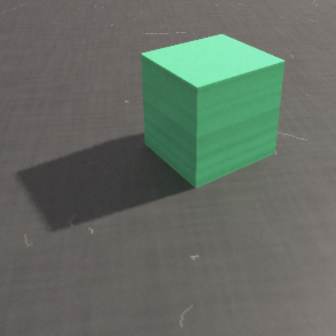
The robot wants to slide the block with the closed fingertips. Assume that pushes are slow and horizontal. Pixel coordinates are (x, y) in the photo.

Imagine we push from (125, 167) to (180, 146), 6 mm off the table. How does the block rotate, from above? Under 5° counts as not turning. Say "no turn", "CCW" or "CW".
no turn
